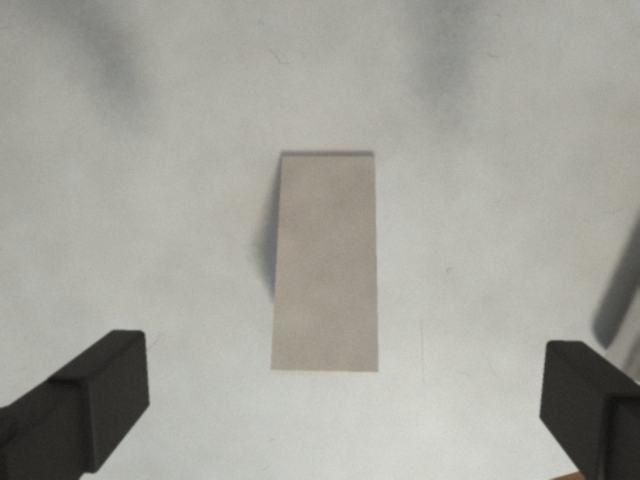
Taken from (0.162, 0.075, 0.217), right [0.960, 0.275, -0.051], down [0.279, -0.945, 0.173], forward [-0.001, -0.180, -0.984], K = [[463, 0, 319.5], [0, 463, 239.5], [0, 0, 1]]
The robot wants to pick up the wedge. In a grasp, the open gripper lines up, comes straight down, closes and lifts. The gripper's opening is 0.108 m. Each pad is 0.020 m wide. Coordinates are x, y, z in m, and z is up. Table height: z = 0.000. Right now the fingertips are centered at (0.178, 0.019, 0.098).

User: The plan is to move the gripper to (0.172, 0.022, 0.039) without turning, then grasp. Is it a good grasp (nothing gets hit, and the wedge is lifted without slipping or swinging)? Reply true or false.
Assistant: false

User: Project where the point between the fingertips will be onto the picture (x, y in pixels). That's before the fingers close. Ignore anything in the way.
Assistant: (330, 295)

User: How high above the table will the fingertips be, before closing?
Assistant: 0.039 m

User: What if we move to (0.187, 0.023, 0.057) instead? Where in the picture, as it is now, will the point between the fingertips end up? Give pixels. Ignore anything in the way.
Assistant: (369, 319)

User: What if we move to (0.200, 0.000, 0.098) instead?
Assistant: (398, 457)
